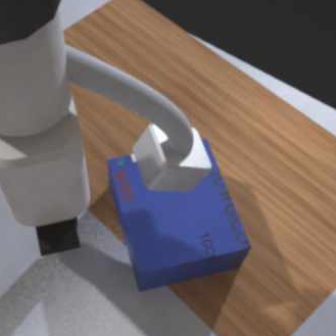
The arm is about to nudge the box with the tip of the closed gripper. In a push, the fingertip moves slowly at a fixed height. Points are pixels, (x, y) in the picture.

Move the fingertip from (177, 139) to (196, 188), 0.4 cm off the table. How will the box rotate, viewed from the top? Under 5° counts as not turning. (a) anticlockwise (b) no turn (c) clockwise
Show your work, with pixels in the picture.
In the picture, it goes mostly down.
The center of mass is at (173, 213). Projected to the push's height, it's at (171, 222).
The push's line passes right of the center of mass.
Pushing down, right of the center of mass, turns it clockwise.
Answer: c
